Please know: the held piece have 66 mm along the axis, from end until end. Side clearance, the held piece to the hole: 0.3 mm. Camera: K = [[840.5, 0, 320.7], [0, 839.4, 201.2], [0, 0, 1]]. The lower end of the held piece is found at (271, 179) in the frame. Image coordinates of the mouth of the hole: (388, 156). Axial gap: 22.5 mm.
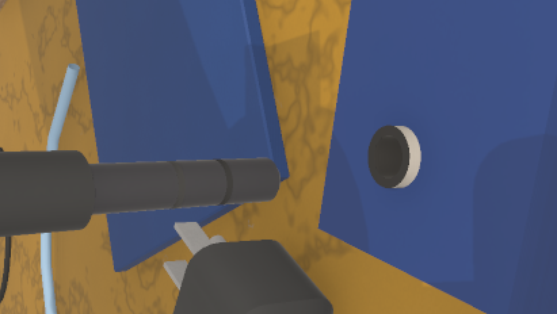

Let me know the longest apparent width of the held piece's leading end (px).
30 px
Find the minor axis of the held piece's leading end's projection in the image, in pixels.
19 px
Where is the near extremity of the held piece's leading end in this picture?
(280, 179)
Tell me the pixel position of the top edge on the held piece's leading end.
(270, 164)
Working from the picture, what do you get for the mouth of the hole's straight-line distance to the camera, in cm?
13.6 cm
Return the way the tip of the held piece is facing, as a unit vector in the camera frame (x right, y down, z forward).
[0.75, -0.06, 0.65]
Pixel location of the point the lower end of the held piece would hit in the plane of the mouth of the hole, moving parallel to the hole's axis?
(387, 177)
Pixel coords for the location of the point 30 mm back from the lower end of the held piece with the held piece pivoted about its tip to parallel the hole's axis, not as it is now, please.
(68, 181)
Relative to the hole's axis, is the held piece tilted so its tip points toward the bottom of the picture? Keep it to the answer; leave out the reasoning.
no
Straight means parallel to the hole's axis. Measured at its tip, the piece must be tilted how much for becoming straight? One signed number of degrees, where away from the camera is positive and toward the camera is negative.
-4°
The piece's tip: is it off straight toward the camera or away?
Away, by 4°.
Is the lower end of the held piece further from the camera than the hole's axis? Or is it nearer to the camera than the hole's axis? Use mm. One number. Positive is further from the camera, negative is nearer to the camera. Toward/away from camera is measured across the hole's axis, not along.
0
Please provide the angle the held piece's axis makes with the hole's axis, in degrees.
5 degrees
